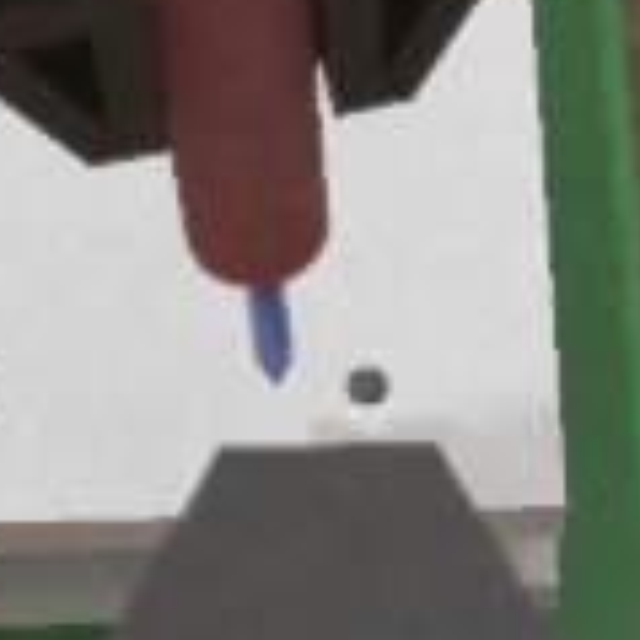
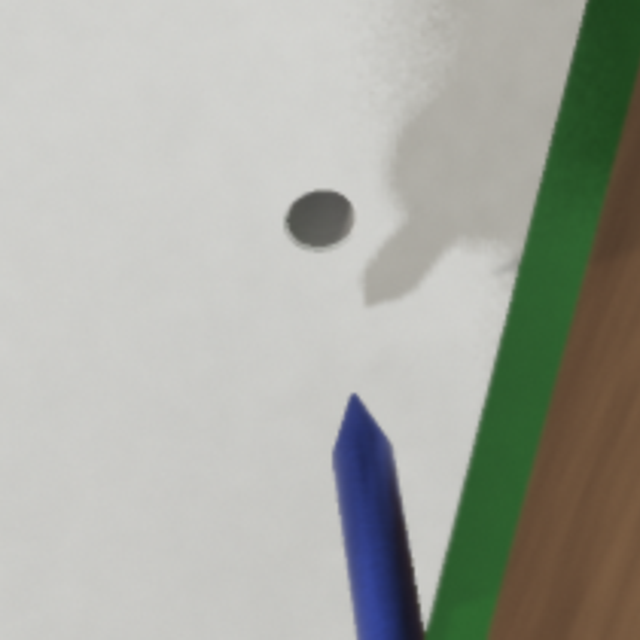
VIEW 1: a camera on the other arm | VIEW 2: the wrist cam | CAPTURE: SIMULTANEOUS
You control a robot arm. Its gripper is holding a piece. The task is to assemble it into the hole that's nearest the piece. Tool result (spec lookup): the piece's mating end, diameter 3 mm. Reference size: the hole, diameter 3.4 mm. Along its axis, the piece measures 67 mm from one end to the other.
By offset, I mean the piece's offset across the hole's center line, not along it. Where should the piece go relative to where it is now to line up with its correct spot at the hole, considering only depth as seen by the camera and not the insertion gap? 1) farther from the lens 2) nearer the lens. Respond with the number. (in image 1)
1
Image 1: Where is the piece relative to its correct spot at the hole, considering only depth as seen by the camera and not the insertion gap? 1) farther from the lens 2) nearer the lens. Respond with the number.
2
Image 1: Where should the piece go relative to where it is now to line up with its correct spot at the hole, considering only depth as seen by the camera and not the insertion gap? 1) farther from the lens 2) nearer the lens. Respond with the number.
1
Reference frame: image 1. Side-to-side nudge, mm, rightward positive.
7 mm
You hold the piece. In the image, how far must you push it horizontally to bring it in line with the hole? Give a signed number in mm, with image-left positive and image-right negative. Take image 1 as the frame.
-7 mm
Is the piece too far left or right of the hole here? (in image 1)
left
